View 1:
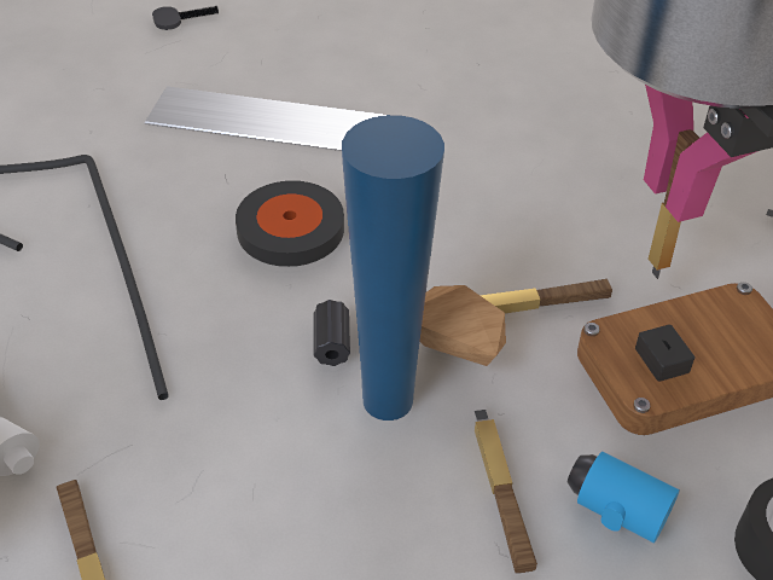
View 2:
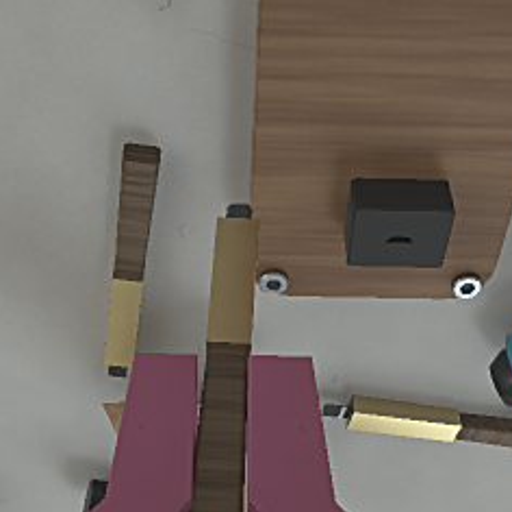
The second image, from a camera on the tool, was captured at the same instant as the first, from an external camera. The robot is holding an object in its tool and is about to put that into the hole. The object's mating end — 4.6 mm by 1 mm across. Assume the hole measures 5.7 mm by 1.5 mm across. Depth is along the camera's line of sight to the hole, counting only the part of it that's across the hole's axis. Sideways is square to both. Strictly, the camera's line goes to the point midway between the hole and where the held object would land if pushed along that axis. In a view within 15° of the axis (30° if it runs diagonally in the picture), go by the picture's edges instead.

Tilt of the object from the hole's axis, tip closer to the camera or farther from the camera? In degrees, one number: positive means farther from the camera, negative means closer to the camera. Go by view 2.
0.7
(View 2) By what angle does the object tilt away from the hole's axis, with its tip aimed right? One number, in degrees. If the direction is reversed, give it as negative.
2.6
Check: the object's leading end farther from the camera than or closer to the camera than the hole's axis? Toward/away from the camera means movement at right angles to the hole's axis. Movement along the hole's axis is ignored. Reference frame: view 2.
closer
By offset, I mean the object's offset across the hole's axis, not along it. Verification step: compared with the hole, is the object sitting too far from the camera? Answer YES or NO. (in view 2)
NO
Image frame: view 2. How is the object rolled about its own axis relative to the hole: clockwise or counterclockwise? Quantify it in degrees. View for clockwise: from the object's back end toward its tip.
Can't tell exactly from this view: somewhere between 22.0 deg clockwise and 6.0 deg counterclockwise. I'd look again from closer, or from another side.
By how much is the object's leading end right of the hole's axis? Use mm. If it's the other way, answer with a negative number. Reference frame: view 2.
-29
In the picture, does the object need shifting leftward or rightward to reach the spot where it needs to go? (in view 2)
It needs shifting rightward.
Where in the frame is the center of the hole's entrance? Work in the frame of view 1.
(667, 344)
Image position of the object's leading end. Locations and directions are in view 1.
(655, 275)
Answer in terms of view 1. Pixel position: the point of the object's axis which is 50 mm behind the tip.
(679, 177)
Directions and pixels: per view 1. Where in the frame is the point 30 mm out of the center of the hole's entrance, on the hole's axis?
(683, 291)
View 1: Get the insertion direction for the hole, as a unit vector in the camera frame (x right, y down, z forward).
[-0.01, 0.70, 0.72]
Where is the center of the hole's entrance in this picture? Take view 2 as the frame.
(399, 239)
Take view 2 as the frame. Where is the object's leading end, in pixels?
(239, 205)
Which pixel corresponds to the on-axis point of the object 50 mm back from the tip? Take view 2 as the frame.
(222, 425)
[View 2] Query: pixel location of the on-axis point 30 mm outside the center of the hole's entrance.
(418, 356)
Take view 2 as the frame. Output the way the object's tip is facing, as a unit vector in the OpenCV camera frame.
[0.06, -0.75, 0.66]
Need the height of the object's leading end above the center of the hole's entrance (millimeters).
5 mm
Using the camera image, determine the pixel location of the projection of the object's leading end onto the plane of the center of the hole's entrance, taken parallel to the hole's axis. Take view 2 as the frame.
(239, 187)
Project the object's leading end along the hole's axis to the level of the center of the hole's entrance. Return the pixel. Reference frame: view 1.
(653, 284)
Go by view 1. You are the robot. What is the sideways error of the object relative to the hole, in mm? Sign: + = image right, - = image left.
-12 mm
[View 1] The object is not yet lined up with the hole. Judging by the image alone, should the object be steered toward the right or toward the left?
Toward the right
